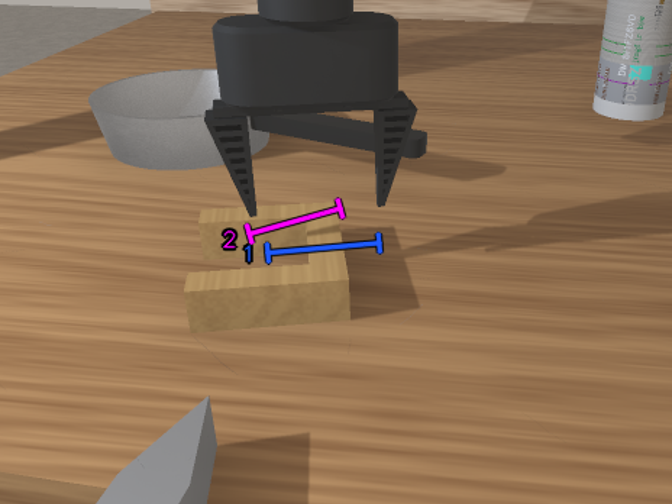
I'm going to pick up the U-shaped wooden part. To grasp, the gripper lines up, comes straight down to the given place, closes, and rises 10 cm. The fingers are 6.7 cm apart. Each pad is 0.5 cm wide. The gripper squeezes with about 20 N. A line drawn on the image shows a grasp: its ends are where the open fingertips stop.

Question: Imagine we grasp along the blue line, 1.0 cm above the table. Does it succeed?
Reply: Yes
